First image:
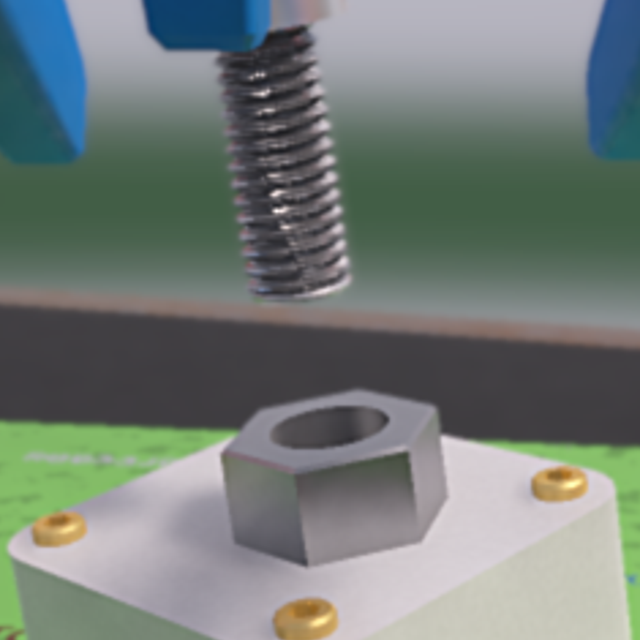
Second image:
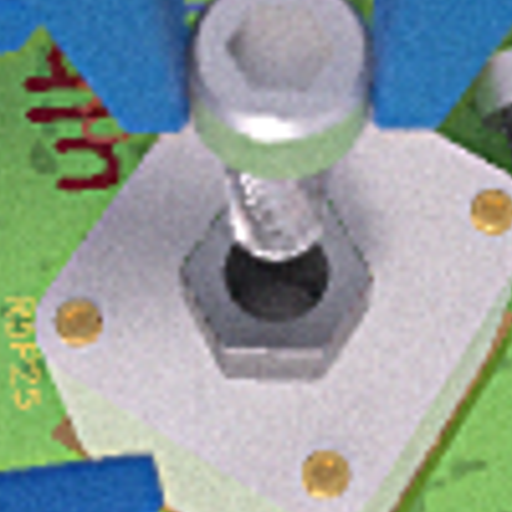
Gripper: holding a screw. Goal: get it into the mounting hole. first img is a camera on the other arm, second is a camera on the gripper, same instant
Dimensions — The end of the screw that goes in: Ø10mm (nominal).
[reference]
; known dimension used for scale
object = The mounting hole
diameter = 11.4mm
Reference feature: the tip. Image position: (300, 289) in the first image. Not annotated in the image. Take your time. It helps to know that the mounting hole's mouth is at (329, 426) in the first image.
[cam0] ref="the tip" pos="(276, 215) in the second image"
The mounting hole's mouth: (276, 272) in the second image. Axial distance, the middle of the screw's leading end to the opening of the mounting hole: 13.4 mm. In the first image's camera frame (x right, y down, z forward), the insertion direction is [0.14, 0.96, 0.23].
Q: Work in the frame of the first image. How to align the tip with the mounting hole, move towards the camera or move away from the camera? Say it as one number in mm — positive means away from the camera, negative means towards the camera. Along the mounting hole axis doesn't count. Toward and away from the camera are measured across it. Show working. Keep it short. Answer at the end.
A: The first image: tip at (300, 289), mounting hole at (329, 426)
The second image: tip at (276, 215), mounting hole at (276, 272)
Let g be the gap along the axis, d the offset away from the first image's camera, and s the offset to the right in the first image
s ≈ -0.7 mm
In the first image it looks 12.8 mm out along the axis: 0.94 g + 0.33 d = 12.8
In the second image it looks 0.0 mm across the axis (right is positive): 0.95 d + 0.31 s = 0.0
Solving: g = 13.5 mm, d = 0.2 mm
=> -0.2
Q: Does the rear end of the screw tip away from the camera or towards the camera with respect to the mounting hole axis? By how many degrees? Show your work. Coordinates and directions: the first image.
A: If it were straight, the screw would be seen about 75° from end-on
It's seen about 76° from end-on
Its rear end leans 76 - 75 = 1° away from the camera, so its tip points towards the camera
=> Away, 1 deg
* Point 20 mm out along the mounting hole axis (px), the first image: (298, 220)
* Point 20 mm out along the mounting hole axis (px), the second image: (276, 195)
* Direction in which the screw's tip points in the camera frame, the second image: [-0.01, 0.41, 0.91]
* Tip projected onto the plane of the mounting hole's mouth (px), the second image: (276, 265)
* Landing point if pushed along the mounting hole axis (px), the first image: (321, 427)
